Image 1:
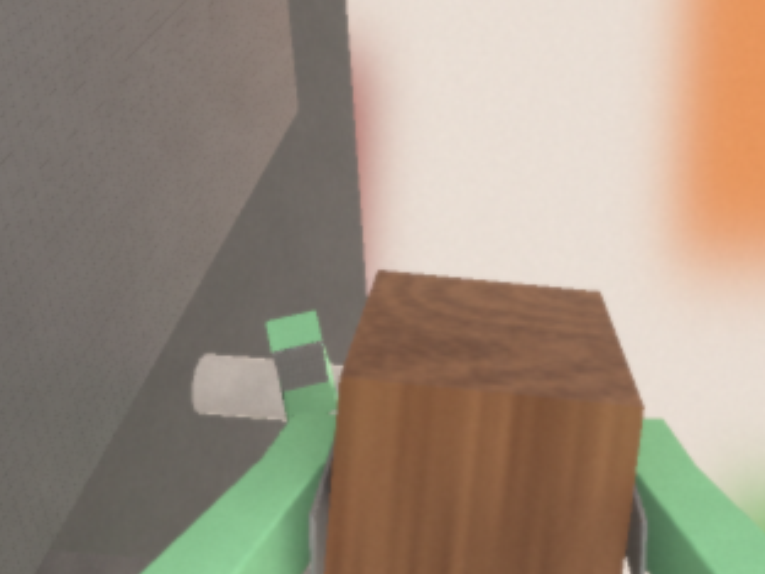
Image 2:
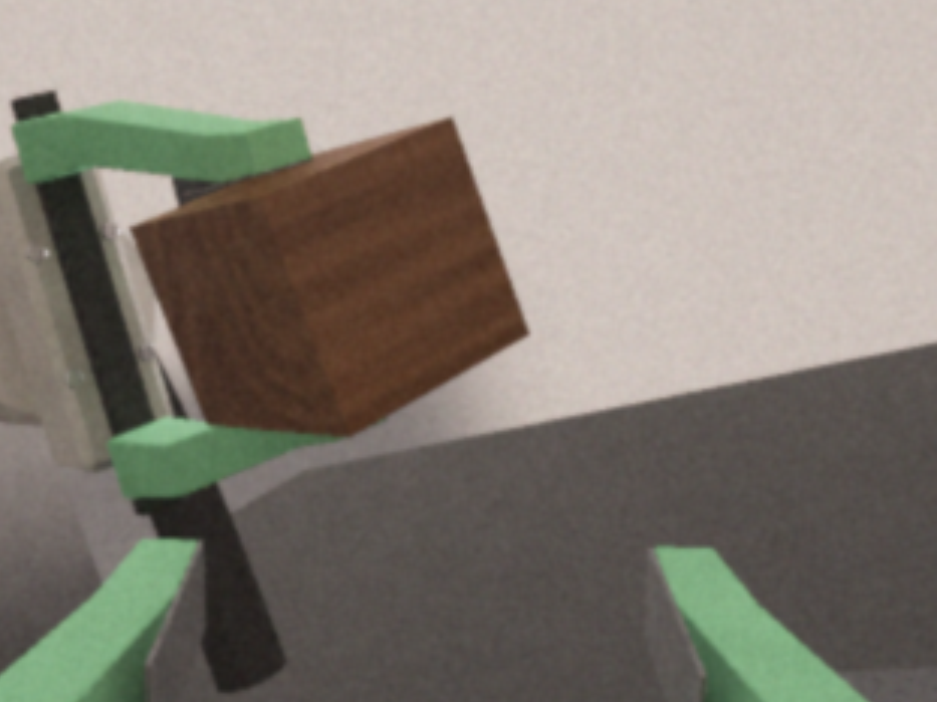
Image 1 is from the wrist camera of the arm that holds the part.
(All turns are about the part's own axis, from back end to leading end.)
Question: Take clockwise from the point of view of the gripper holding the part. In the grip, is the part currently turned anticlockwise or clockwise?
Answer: Clockwise

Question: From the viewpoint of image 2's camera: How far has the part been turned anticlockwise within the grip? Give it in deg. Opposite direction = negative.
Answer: 5

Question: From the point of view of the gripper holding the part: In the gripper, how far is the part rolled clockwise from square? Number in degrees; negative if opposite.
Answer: 5
